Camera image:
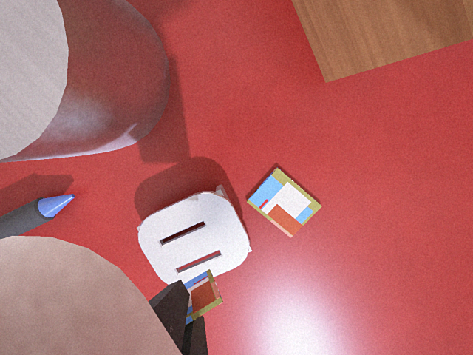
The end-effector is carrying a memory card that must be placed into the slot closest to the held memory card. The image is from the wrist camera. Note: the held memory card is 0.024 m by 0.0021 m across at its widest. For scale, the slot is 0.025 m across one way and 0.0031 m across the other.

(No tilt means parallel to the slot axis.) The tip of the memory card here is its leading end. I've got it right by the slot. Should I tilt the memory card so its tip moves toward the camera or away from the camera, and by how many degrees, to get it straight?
Tip toward the camera, 19°
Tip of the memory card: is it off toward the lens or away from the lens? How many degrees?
Away from the lens, 19°
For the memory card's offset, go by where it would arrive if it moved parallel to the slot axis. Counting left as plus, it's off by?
3.0 mm
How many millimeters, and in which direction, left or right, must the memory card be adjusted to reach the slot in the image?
3.0 mm, right
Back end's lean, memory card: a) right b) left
a
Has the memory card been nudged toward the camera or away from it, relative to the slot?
Toward it
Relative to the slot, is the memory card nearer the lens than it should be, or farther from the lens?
Nearer
